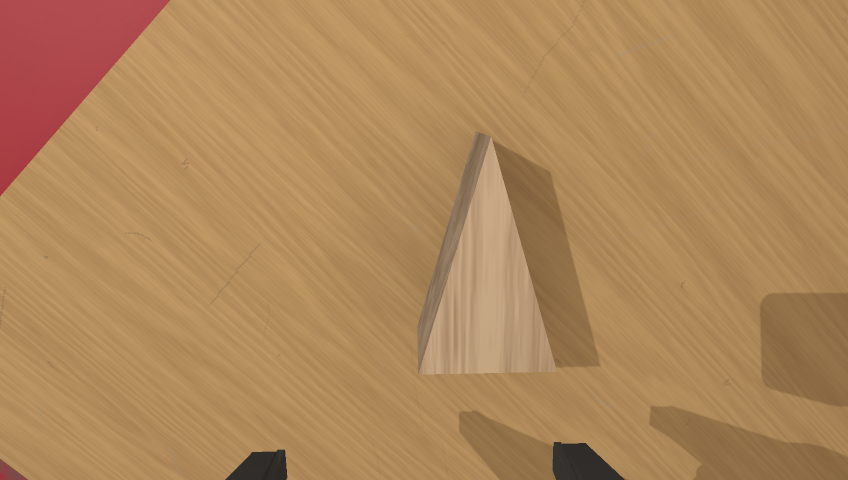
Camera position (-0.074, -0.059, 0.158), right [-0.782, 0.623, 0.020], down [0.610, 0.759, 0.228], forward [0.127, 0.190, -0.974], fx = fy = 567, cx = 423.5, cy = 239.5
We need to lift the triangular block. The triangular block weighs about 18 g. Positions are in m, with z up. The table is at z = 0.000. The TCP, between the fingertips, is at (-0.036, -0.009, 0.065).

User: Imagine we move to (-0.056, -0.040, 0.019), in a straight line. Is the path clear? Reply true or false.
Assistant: false

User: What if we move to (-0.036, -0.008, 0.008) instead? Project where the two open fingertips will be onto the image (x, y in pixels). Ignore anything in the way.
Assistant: (331, 340) and (504, 335)

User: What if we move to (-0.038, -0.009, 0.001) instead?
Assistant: (339, 325) and (506, 321)
